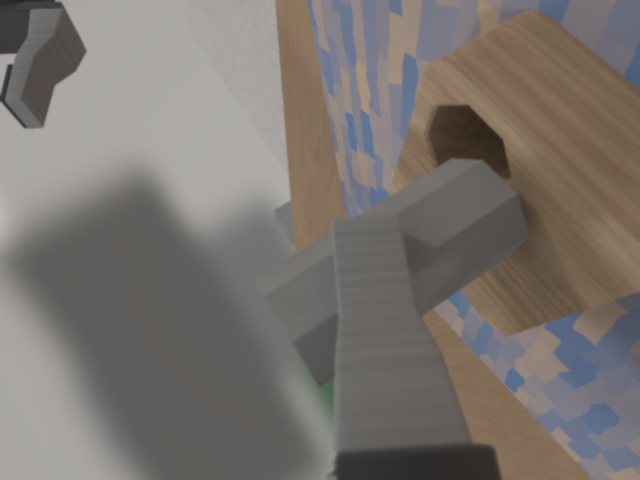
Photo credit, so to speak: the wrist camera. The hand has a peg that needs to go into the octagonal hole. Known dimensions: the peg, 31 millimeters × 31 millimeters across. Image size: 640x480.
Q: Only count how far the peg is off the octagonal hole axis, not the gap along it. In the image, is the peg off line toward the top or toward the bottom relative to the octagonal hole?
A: Toward the bottom
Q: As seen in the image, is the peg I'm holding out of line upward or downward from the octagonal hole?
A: downward
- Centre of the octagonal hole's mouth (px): x=463, y=157
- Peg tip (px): x=481, y=206
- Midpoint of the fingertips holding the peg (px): x=361, y=255
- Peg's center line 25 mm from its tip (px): x=414, y=249
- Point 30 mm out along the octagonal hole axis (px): x=382, y=207
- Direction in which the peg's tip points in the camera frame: [0.84, -0.51, 0.19]
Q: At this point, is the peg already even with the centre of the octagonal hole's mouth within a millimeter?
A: No
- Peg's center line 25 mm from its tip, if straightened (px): x=414, y=250
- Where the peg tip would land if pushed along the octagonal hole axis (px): x=489, y=201
